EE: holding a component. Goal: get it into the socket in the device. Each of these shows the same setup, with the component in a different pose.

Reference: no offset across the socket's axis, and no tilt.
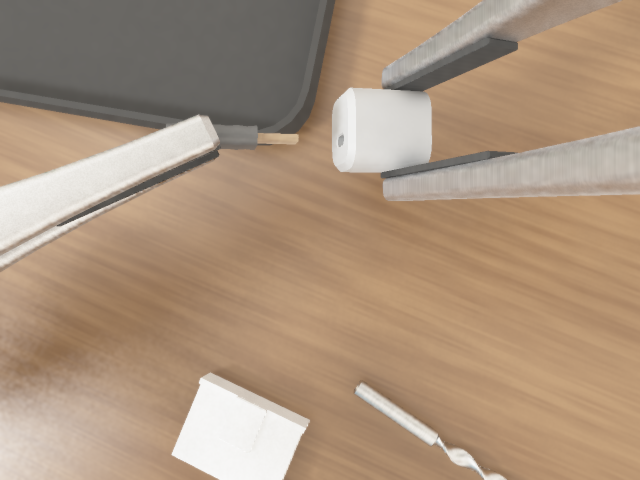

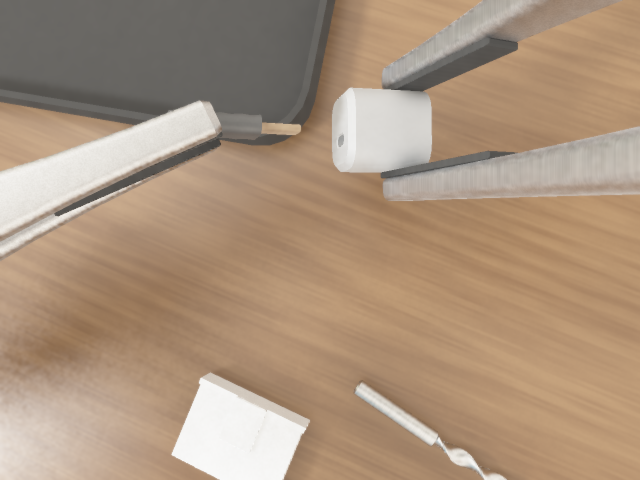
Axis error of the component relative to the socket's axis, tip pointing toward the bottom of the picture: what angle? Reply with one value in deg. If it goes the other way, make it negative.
1
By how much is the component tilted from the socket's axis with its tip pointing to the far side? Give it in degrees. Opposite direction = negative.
6
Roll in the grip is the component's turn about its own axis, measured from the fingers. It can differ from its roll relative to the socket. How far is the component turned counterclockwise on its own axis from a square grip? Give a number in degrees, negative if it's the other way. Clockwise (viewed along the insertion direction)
0
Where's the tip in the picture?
[297, 130]
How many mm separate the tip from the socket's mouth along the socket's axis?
11 mm

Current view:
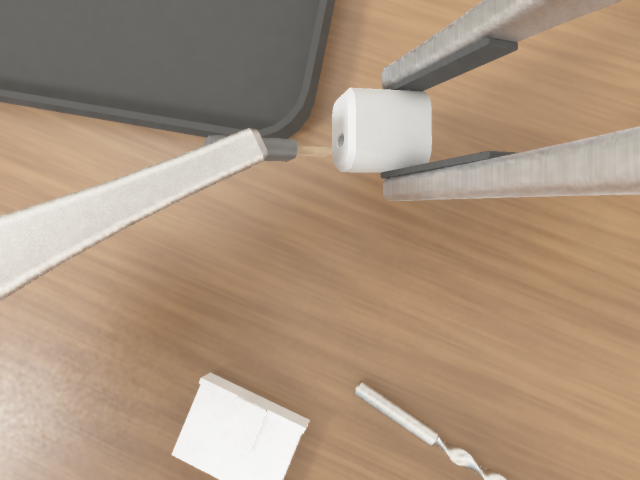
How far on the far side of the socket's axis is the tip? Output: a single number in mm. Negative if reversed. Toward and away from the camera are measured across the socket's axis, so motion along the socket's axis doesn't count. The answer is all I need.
2
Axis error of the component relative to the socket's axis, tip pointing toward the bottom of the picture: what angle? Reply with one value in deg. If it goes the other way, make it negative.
1
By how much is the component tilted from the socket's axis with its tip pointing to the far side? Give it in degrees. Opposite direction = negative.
8
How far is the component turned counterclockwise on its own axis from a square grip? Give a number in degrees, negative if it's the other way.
0
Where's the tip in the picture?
[328, 152]
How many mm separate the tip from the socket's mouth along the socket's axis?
3 mm

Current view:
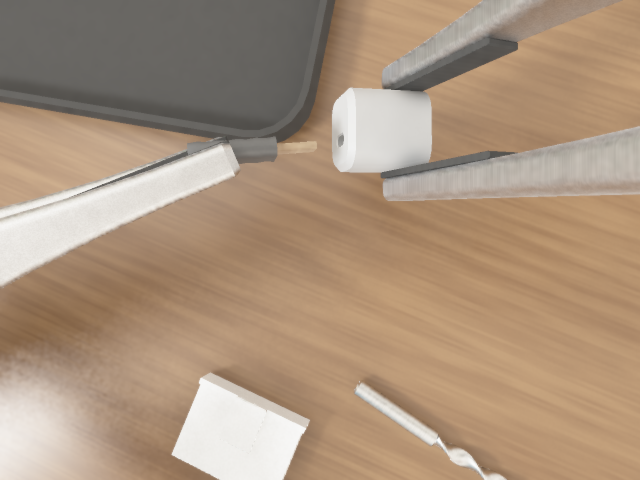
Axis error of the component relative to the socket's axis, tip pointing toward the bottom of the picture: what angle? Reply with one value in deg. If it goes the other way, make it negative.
-5
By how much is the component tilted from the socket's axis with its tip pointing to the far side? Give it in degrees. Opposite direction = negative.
0
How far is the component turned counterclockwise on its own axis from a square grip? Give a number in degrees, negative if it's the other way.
17
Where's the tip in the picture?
[314, 146]
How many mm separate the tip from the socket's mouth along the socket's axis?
7 mm

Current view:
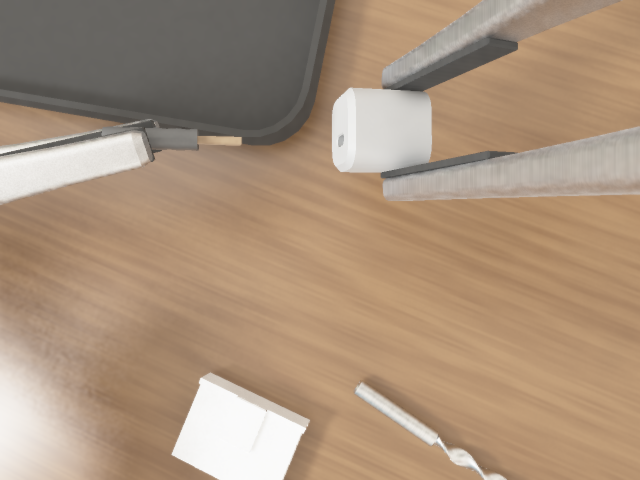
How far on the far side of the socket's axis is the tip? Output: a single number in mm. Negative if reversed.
1
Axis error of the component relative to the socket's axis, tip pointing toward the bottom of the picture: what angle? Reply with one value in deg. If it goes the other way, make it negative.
0
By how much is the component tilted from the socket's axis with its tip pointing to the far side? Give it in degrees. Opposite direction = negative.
-1
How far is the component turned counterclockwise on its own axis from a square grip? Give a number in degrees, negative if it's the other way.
13
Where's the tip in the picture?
[240, 141]
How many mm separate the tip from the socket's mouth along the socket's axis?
26 mm

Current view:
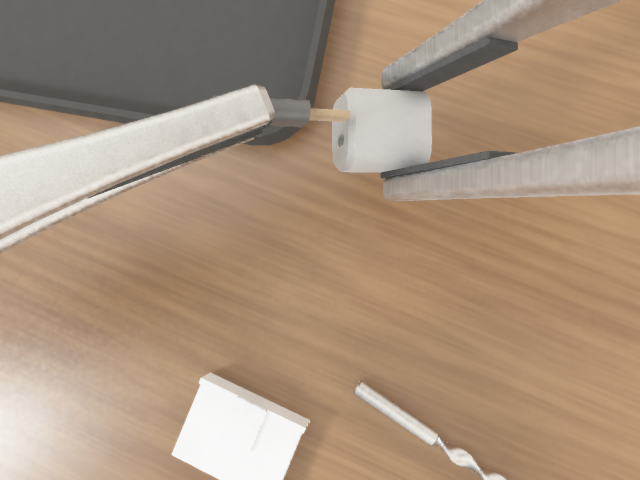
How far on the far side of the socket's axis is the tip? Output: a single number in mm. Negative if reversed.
-9
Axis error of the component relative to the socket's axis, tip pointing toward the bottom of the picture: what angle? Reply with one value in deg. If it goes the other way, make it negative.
0
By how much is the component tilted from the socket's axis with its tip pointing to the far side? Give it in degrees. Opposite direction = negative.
3
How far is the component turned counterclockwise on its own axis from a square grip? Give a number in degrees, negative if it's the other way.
0
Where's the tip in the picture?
[346, 116]
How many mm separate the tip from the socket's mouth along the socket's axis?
1 mm

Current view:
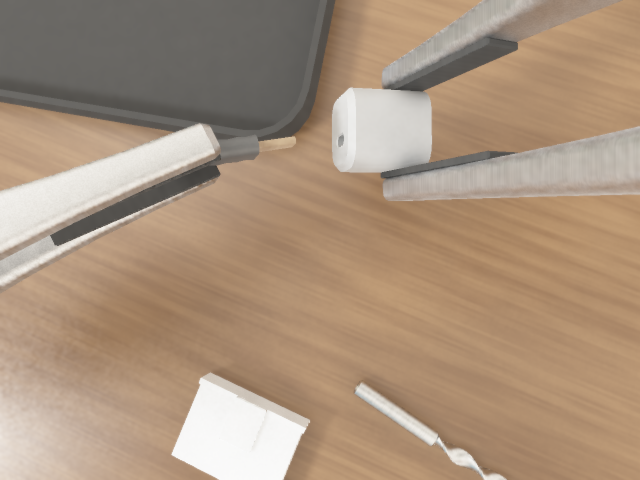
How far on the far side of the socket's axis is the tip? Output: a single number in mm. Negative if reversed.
4
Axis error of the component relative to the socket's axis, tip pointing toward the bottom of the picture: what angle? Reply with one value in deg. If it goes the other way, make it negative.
-9
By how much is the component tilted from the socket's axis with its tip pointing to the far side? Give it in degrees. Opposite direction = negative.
7
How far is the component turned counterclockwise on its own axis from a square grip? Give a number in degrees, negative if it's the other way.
-8
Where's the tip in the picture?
[293, 141]
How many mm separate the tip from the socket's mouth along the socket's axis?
12 mm

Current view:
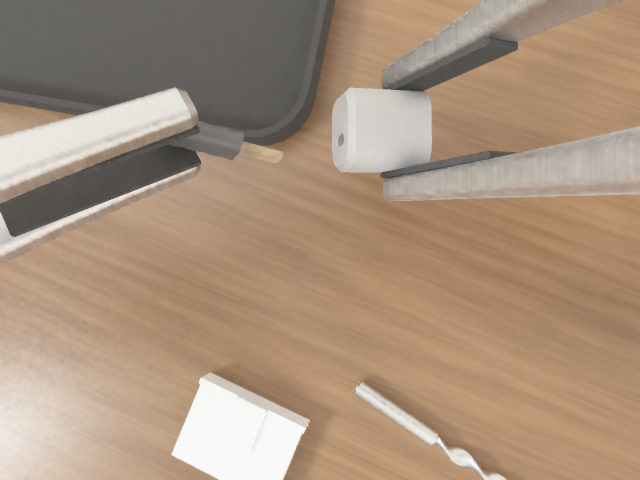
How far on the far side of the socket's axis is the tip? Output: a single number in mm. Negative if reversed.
-6
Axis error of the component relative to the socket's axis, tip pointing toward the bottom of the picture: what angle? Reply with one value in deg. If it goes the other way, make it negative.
13
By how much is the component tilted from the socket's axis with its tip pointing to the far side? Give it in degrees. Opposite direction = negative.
6
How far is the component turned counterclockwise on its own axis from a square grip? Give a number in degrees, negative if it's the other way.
-13
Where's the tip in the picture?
[279, 157]
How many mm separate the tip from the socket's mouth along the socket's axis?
17 mm
